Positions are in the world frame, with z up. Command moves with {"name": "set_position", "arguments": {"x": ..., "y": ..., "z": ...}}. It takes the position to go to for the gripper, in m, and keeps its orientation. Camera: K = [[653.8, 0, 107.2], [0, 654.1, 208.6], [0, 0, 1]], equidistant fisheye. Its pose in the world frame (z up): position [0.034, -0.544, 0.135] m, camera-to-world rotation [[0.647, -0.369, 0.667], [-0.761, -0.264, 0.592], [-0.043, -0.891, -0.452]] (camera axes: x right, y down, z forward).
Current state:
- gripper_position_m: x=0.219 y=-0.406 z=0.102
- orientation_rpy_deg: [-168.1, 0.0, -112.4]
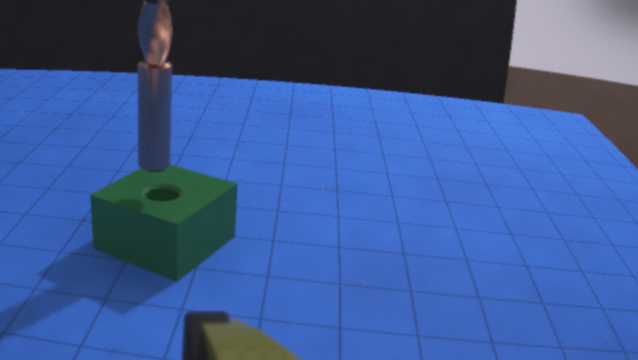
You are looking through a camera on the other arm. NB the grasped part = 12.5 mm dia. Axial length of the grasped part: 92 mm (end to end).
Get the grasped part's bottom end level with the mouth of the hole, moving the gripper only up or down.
{"name": "set_position", "arguments": {"x": 0.219, "y": -0.406, "z": 0.090}}
